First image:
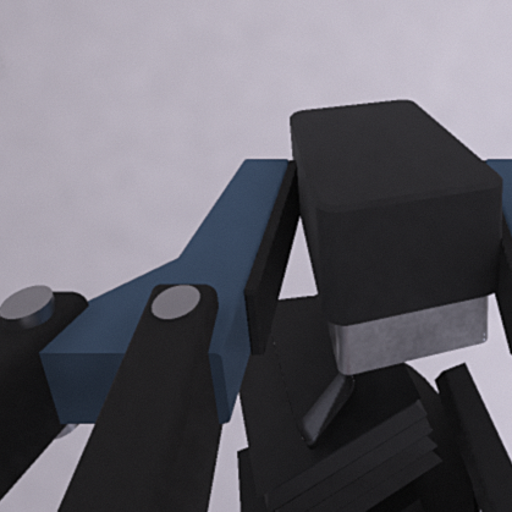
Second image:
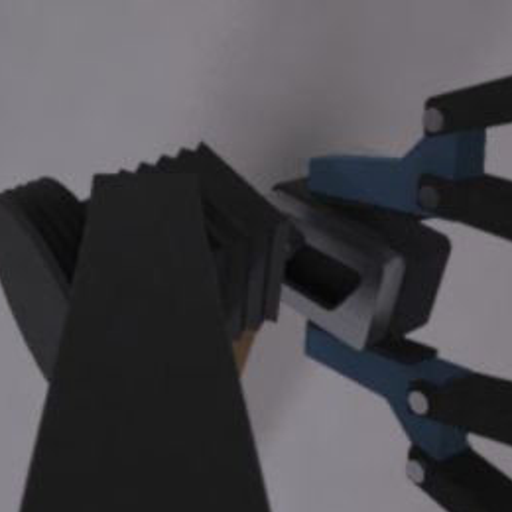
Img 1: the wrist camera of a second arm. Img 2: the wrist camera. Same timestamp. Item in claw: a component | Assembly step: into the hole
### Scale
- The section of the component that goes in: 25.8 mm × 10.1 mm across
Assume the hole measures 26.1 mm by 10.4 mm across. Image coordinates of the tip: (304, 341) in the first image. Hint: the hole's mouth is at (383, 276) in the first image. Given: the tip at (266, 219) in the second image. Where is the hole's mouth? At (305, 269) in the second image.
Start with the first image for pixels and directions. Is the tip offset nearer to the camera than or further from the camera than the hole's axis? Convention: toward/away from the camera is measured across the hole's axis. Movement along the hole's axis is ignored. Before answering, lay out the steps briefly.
The first image: tip at (304, 341), hole at (383, 276)
The second image: tip at (266, 219), hole at (305, 269)
Let g be the gap along the axis, d the offset away from the first image's camera, and s the offset to the right in the first image
s ≈ -13.7 mm
In the first image it looks 9.7 mm out along the axis: 0.82 g - 0.57 d - 0.05 s = 9.7
In the second image it looks 3.6 mm out along the axis: 0.66 g + 0.61 d + 0.43 s = 3.6
Solving: g = 12.4 mm, d = 2.1 mm
=> Further
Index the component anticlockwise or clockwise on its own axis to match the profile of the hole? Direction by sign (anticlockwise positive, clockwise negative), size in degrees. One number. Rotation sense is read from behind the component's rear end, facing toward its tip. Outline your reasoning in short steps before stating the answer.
Across its tip, its midline runs from (277, 355) to (330, 327)
Matched to the hole, that would run from (277, 353) to (331, 330)
So it's rolled about 7° clockwise
=> 7
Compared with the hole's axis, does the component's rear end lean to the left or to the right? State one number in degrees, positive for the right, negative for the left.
13
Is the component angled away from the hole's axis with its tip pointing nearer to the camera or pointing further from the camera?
Nearer
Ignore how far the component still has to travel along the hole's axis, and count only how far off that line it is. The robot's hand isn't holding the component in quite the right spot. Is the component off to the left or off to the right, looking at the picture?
It's off to the left.
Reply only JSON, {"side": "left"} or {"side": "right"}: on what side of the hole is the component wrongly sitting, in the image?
{"side": "left"}
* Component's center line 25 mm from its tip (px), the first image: (343, 422)
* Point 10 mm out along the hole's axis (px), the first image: (385, 329)
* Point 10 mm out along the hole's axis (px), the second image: (275, 280)
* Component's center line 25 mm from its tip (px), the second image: (163, 261)
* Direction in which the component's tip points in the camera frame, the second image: [0.87, -0.31, 0.40]
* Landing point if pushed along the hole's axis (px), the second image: (303, 208)
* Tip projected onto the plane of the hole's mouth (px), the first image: (299, 277)
